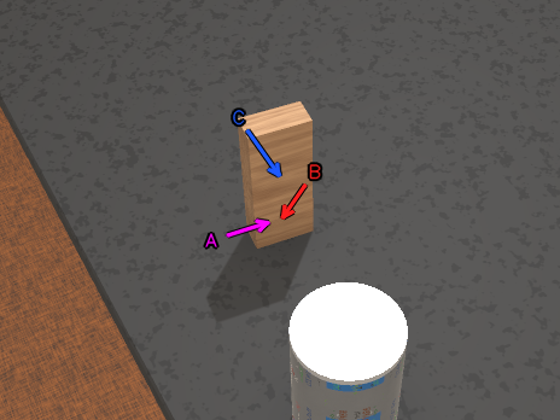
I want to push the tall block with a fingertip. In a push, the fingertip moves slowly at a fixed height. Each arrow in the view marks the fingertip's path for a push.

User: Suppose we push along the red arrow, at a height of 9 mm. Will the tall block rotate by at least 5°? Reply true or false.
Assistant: true
